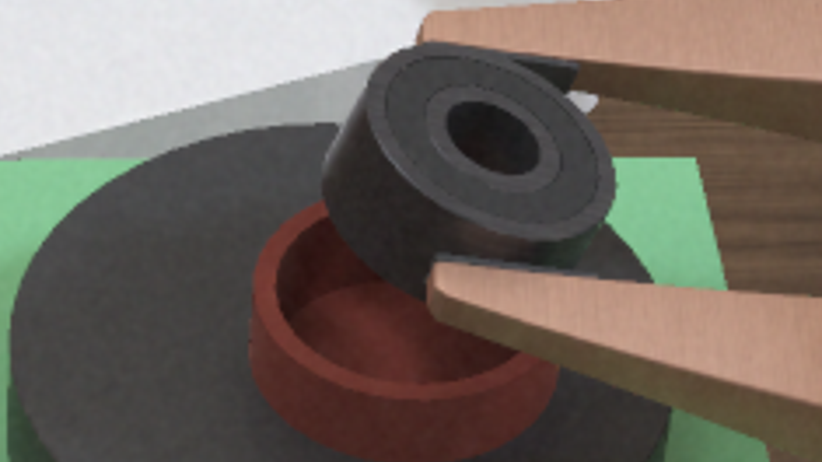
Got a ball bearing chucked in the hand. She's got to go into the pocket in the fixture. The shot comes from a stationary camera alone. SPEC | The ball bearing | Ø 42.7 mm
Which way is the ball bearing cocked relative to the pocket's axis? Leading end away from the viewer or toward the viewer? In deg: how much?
Toward, 0.9 degrees
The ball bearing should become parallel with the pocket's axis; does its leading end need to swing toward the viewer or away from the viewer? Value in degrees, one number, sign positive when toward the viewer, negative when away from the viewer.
-0.9
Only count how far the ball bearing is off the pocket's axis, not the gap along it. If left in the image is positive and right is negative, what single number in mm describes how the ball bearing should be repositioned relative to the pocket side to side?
+4.3 mm
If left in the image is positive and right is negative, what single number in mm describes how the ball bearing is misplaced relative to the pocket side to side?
-4.3 mm
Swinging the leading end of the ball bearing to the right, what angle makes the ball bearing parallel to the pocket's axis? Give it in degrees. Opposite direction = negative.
18.8
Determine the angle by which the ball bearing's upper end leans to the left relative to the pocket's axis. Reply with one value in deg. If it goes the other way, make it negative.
-18.8
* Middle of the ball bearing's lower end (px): (446, 217)
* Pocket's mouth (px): (411, 289)
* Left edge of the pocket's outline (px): (276, 275)
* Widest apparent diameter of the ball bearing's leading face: 270 px
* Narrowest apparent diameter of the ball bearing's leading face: 164 px
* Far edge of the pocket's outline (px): (421, 201)
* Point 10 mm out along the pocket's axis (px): (416, 242)
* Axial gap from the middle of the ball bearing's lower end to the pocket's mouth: 14.2 mm
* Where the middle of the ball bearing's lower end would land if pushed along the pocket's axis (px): (438, 284)
